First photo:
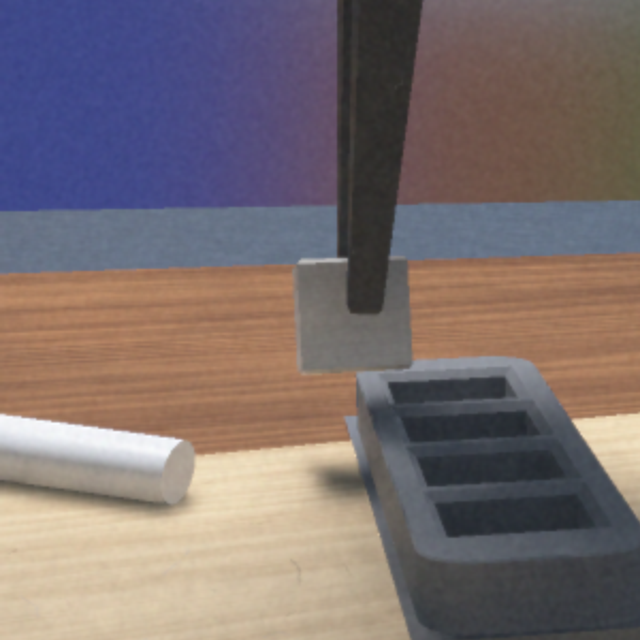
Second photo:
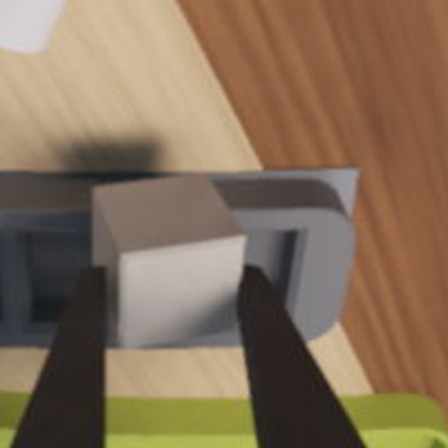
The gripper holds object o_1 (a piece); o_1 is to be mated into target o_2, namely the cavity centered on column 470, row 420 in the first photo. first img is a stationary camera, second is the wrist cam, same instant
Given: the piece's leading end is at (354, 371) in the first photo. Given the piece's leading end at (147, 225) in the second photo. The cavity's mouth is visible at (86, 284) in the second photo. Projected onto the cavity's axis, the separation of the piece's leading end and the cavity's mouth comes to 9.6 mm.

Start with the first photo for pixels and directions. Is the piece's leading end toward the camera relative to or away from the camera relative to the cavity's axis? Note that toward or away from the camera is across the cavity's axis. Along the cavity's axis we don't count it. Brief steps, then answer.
The first photo: leading end at (354, 371), cavity at (470, 420)
The second photo: leading end at (147, 225), cavity at (86, 284)
Let g be the gap along the axis, d the offset away from the first photo's camera, and s the offset to the right in the first photo
s ≈ -25.9 mm
In the first photo it looks 11.9 mm out along the axis: 0.97 g + 0.24 d + 0.01 s = 11.9
In the second photo it looks 12.7 mm across the axis (right is positive): 1.0 d - 0.06 s = 12.7
Solving: g = 9.8 mm, d = 11.1 mm
=> away
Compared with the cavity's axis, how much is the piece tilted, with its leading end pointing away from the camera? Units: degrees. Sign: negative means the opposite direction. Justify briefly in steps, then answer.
If it were straight, the piece would be seen about 77° from end-on
It's seen about 90° from end-on
Its rear end leans 90 - 77 = 13° away from the camera, so its leading end points toward the camera
=> -13
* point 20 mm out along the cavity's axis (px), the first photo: (468, 333)
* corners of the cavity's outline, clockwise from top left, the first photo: (400, 409), (525, 402), (544, 432), (412, 440)
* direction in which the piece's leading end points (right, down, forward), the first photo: [0.05, 1.00, -0.02]
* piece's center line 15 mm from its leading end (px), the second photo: (166, 266)
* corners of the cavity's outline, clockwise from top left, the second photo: (24, 236), (148, 237), (144, 328), (30, 327)
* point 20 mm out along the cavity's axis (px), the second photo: (85, 340)
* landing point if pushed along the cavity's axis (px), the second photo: (145, 201)
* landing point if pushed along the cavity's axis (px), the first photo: (355, 412)
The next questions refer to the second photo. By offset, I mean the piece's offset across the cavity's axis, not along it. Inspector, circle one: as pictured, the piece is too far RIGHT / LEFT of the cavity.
Right
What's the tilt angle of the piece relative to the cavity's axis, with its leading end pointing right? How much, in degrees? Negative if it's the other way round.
-13
